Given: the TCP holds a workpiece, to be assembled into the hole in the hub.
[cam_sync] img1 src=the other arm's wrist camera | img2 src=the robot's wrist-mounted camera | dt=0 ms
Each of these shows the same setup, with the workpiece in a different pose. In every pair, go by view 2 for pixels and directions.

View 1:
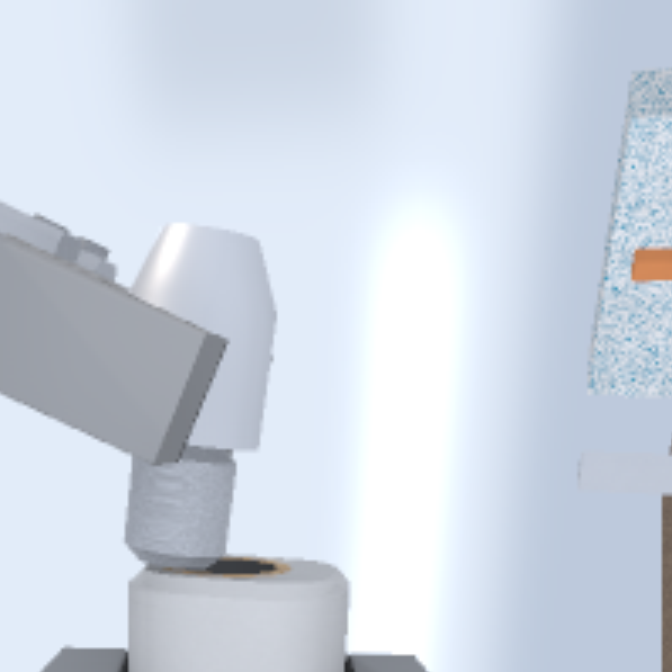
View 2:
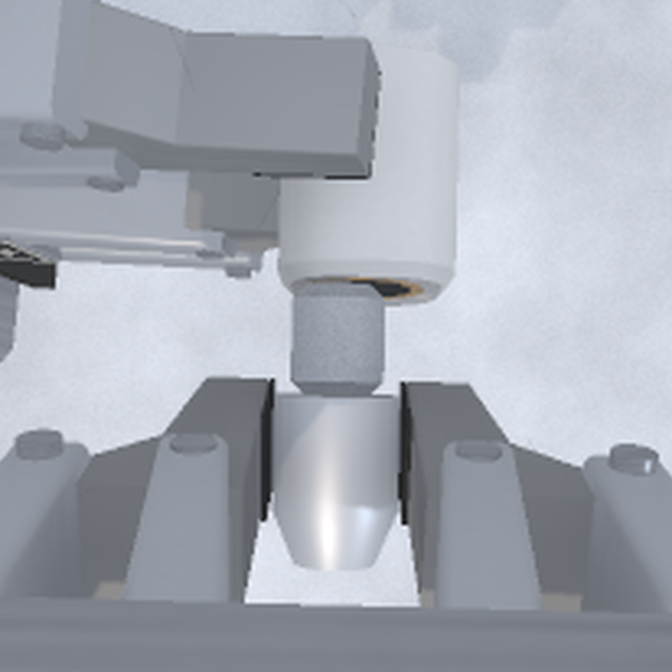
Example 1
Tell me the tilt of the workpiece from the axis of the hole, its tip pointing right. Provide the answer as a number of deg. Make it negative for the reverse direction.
0
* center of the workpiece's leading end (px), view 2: (339, 285)
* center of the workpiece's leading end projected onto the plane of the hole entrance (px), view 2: (339, 281)
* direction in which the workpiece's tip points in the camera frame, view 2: [0.02, -1.00, -0.07]

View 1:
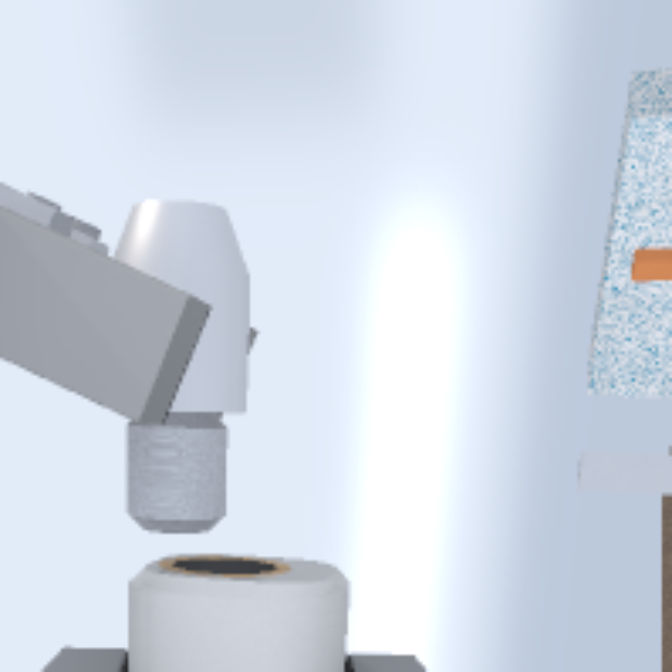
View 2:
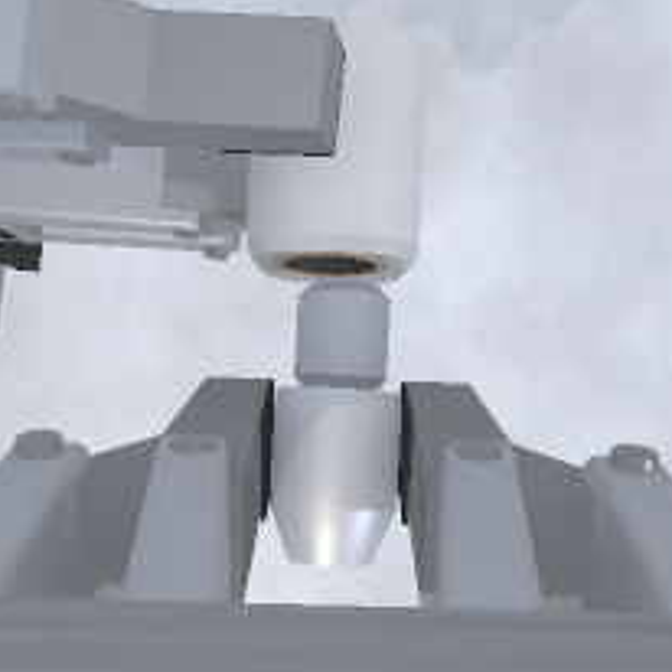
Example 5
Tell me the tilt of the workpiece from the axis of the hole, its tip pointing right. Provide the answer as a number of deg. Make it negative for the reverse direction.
1
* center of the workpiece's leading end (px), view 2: (345, 284)
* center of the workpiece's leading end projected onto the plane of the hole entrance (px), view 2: (346, 255)
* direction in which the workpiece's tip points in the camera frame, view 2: [0.06, -1.00, 0.03]

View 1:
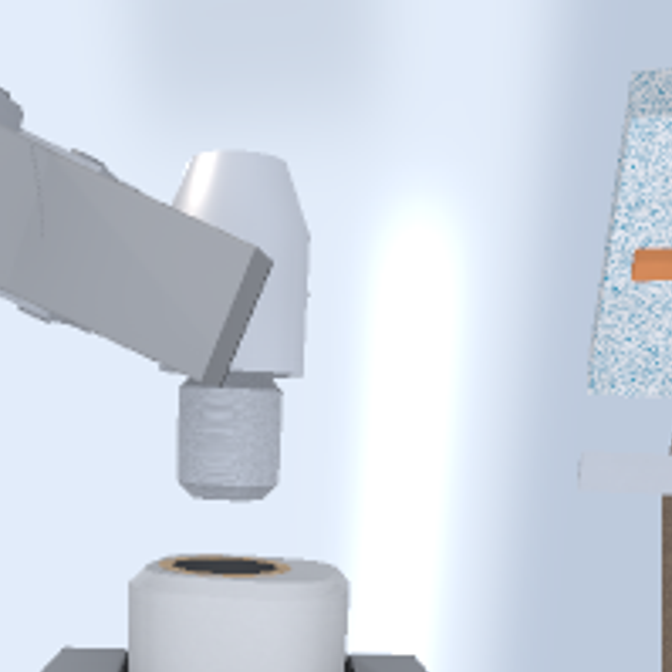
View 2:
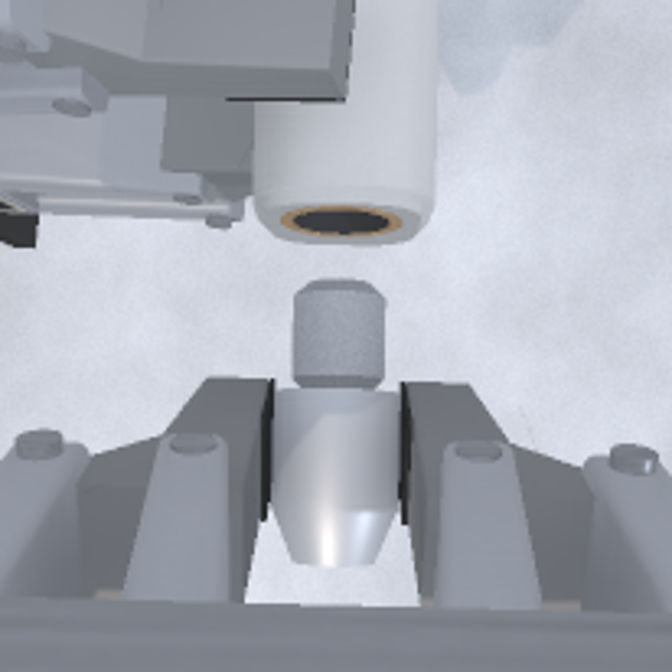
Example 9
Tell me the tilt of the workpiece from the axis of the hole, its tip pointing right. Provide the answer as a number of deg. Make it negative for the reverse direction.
0
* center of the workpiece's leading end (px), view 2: (339, 284)
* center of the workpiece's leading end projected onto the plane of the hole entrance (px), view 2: (341, 222)
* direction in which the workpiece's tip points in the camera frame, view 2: [0.02, -1.00, 0.02]

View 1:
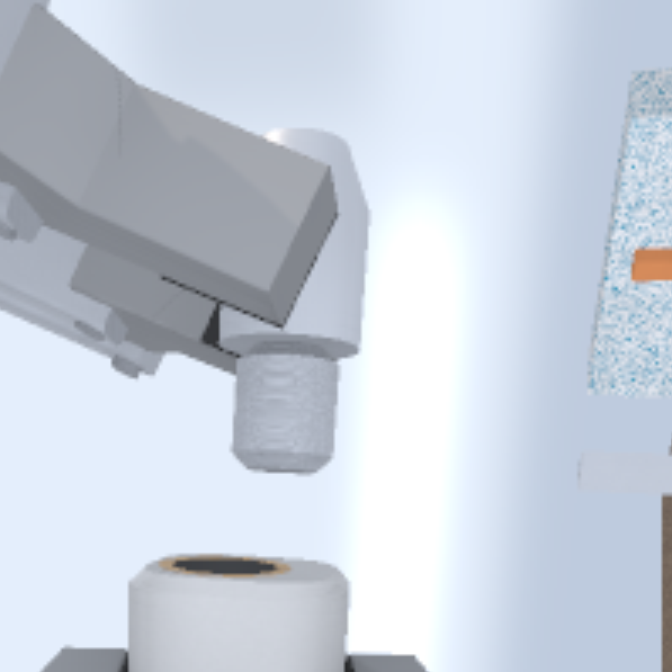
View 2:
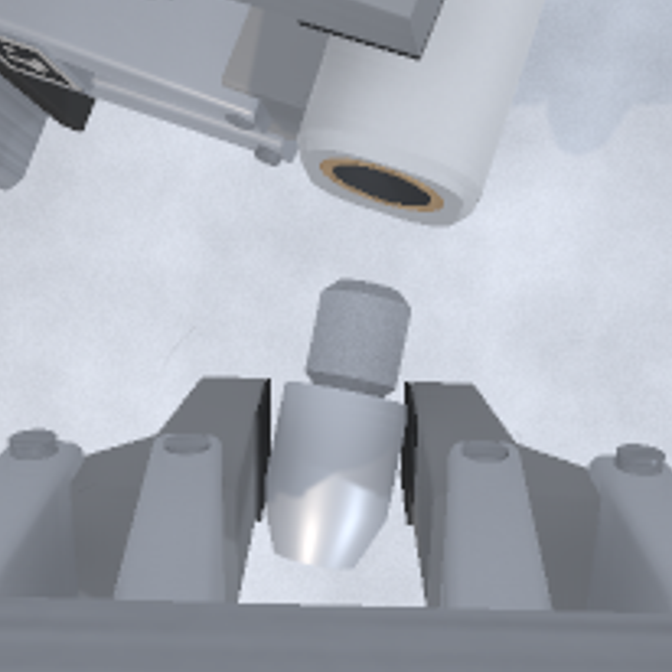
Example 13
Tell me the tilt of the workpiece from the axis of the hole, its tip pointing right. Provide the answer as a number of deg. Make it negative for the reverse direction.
-6
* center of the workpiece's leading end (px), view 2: (369, 287)
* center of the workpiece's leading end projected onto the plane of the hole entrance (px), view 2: (396, 203)
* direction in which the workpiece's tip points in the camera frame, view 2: [0.20, -0.98, 0.00]

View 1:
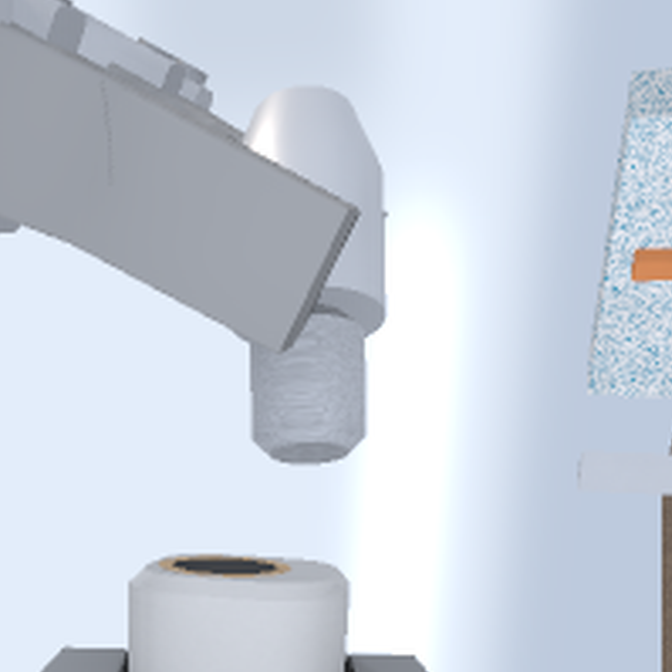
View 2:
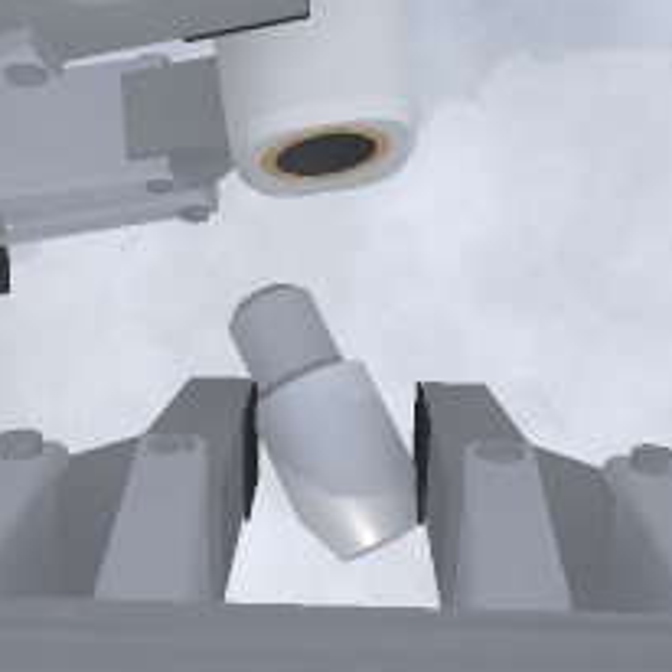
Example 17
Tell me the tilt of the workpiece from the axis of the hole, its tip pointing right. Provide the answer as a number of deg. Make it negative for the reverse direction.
-17
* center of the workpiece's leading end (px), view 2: (263, 300)
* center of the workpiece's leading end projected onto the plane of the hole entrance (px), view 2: (248, 199)
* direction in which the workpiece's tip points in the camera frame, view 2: [-0.43, -0.88, 0.20]
